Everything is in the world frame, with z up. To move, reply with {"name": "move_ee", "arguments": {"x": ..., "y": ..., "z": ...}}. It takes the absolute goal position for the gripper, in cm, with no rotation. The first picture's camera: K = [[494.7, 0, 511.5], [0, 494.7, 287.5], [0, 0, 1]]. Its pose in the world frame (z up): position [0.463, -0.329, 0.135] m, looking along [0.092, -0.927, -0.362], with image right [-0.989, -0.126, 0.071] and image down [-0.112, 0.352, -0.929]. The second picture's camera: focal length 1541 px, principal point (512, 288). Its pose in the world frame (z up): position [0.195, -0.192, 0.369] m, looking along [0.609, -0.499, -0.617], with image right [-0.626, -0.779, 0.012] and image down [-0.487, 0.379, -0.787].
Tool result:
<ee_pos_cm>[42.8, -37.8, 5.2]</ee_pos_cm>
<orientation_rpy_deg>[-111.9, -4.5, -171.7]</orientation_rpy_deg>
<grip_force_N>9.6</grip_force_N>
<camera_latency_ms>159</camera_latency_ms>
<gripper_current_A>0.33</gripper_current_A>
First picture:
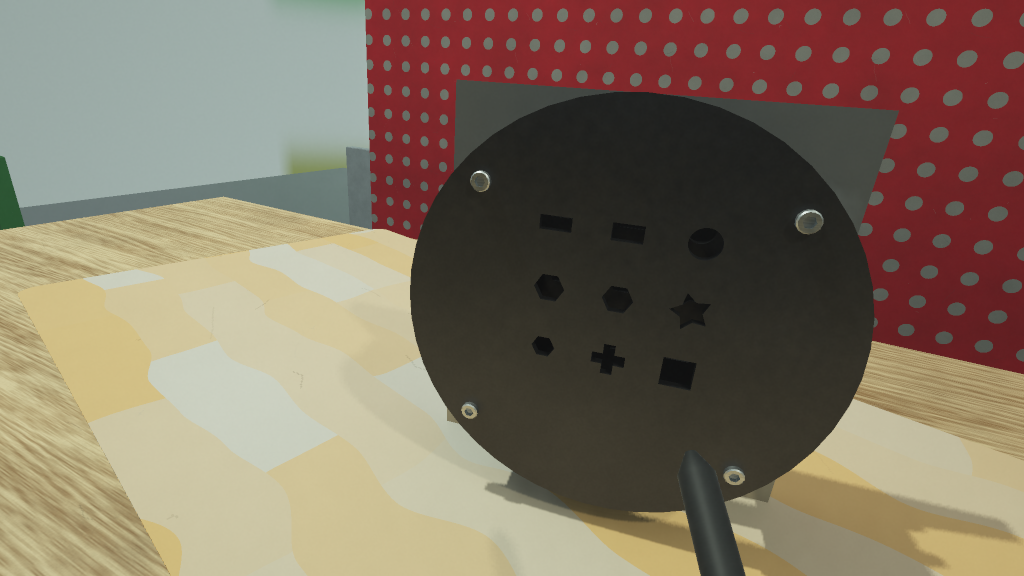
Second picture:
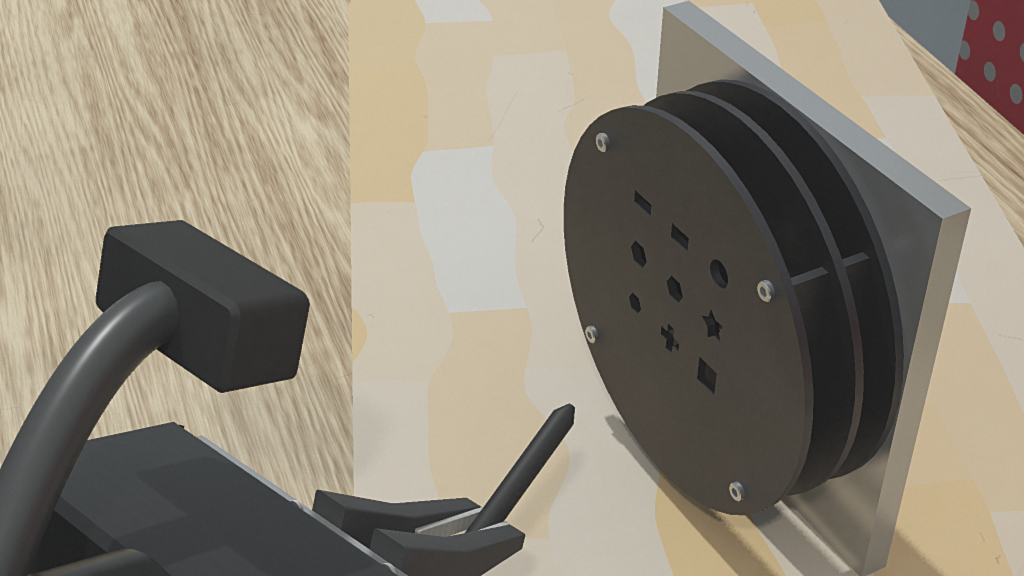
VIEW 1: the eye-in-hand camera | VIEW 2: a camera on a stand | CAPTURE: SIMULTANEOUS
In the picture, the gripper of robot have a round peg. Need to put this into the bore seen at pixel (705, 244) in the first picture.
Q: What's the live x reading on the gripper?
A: 42.8
